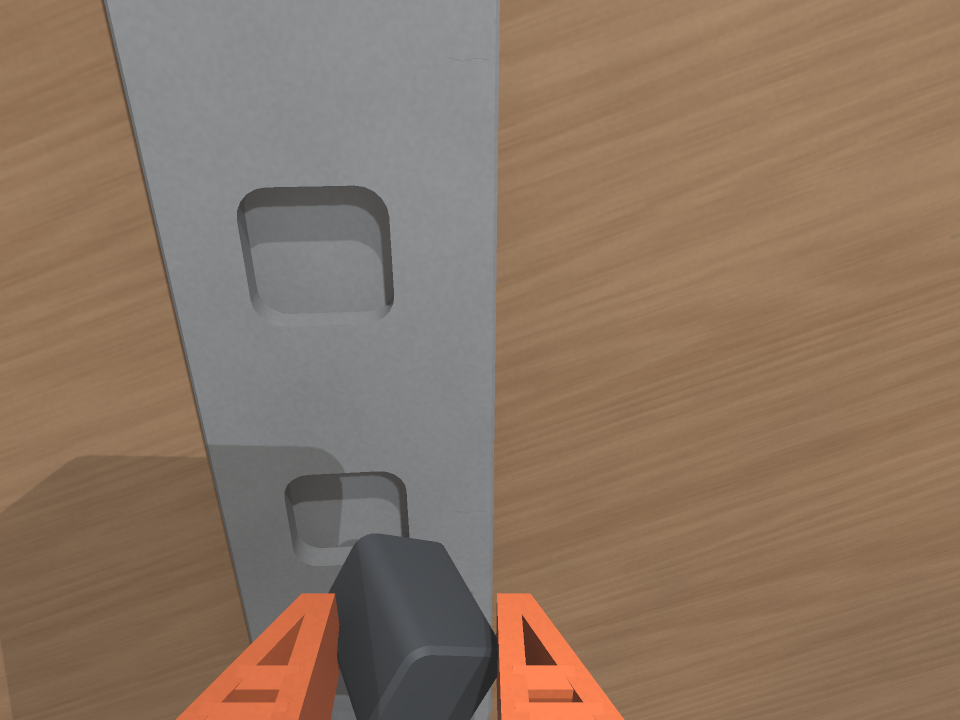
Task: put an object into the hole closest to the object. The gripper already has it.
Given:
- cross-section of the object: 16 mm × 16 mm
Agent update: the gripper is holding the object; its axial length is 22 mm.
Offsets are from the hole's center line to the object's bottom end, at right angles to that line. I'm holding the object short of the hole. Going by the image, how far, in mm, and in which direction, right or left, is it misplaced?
6 mm, right
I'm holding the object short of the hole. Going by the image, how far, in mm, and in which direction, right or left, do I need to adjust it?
6 mm, left
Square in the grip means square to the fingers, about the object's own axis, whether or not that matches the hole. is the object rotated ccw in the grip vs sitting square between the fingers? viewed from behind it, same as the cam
no
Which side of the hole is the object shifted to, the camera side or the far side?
The far side, 4 mm.
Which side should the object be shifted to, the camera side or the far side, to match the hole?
The camera side, 4 mm.
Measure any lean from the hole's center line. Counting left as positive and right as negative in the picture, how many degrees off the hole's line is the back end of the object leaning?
-20°
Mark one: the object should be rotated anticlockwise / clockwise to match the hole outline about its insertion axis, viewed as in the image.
anticlockwise
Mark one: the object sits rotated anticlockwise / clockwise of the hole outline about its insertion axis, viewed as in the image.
clockwise
